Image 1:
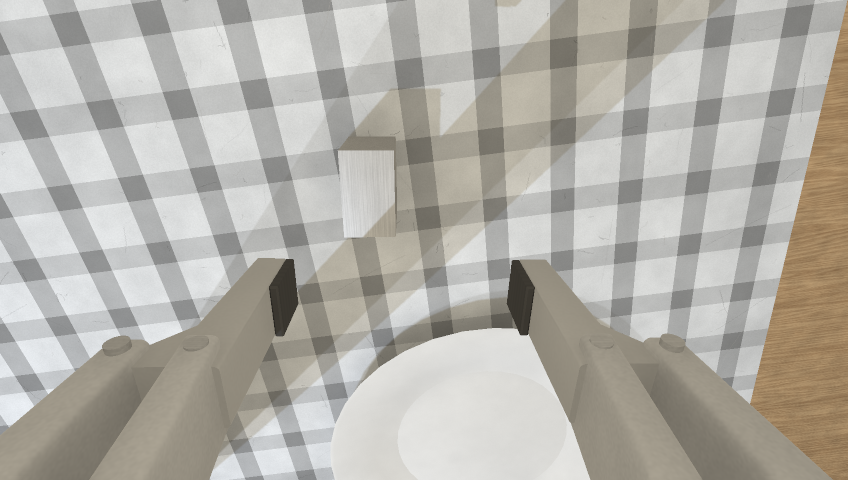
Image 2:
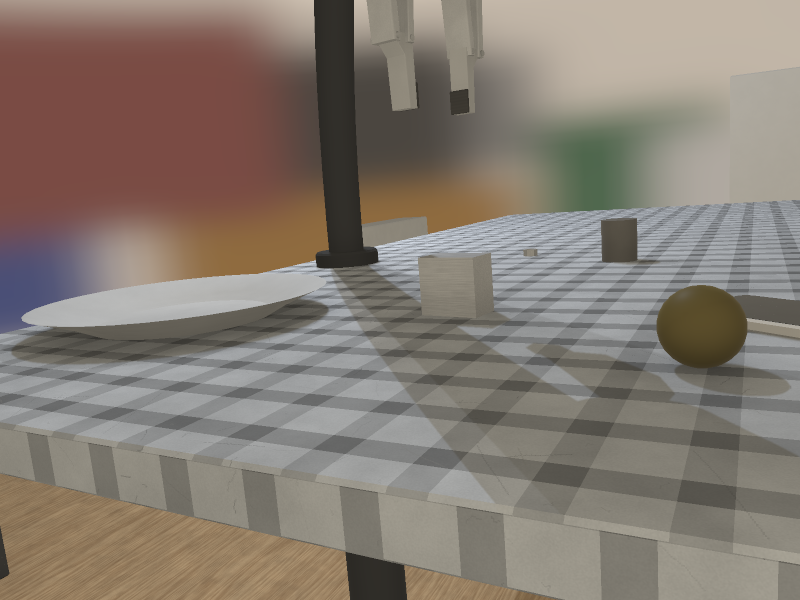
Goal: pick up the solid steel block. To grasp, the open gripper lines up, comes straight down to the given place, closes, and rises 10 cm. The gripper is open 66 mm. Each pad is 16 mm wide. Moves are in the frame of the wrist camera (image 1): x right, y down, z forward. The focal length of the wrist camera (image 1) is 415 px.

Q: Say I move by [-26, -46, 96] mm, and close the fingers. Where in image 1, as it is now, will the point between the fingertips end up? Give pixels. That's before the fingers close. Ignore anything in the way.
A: [363, 178]

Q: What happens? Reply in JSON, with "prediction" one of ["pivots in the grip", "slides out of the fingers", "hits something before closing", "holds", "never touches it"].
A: {"prediction": "never touches it"}

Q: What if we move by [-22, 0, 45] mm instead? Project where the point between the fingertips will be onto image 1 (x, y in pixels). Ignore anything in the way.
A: [358, 270]

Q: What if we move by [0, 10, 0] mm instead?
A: [403, 314]
